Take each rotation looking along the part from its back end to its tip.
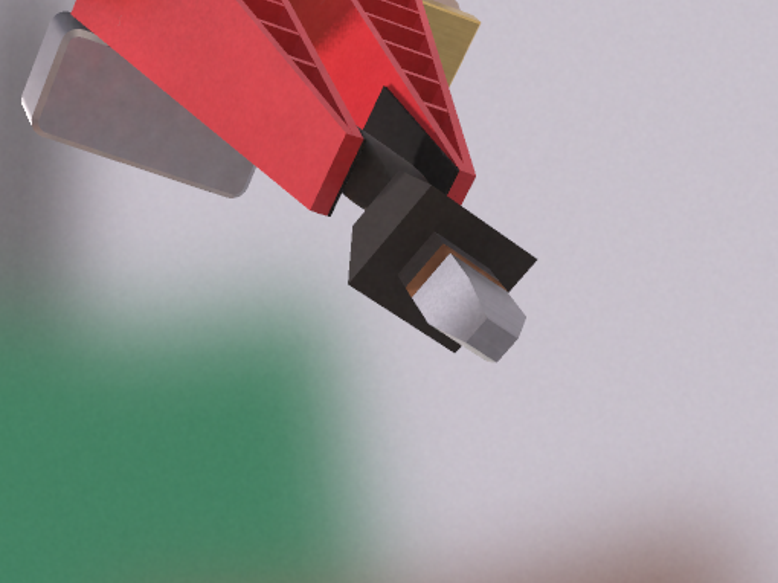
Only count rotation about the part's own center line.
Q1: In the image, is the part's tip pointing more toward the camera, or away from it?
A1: Toward
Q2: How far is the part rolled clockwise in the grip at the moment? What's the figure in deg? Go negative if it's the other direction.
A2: -15
